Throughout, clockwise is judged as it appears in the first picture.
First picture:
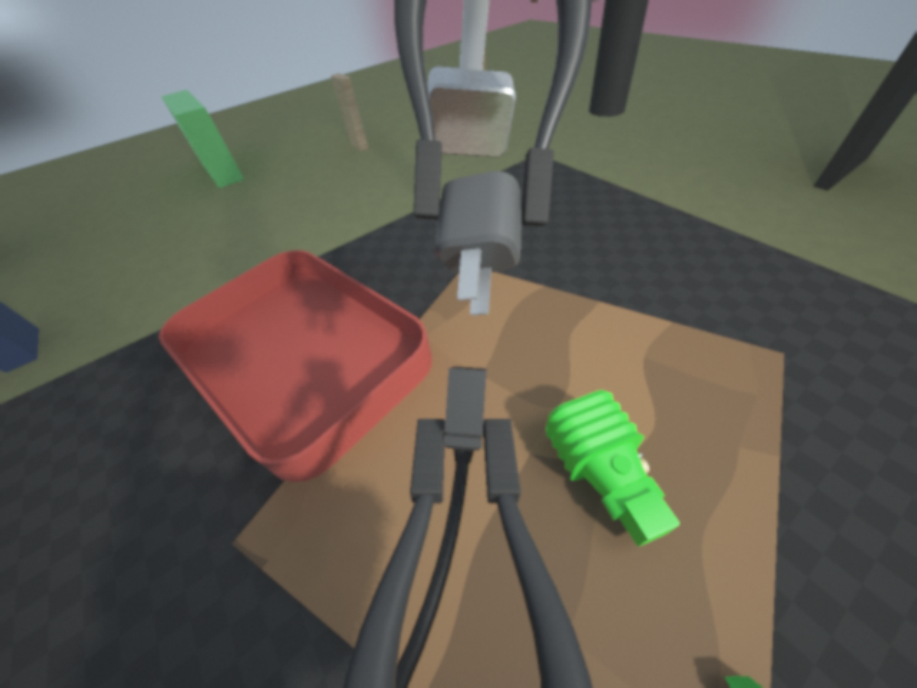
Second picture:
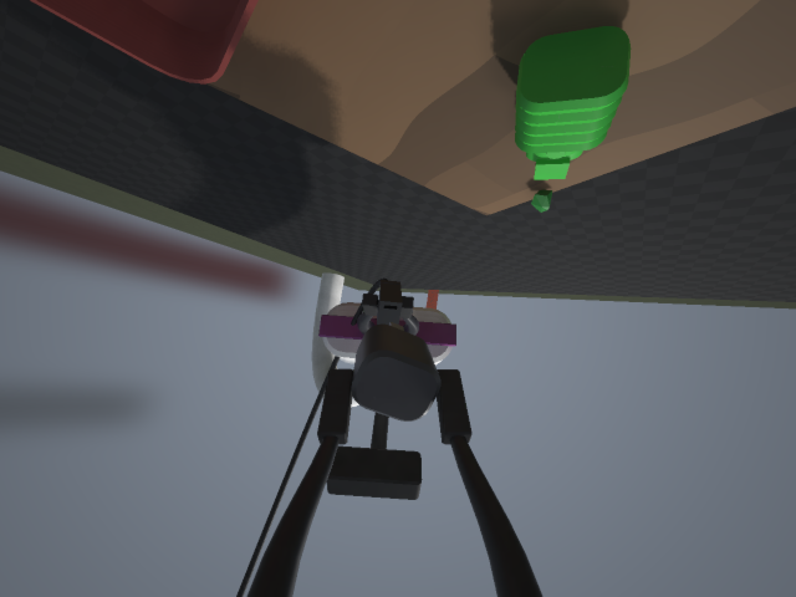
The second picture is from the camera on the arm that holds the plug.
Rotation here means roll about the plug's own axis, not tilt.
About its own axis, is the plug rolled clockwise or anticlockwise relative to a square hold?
Anticlockwise
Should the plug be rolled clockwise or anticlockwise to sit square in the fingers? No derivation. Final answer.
Clockwise
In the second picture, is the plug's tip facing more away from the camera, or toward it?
Away
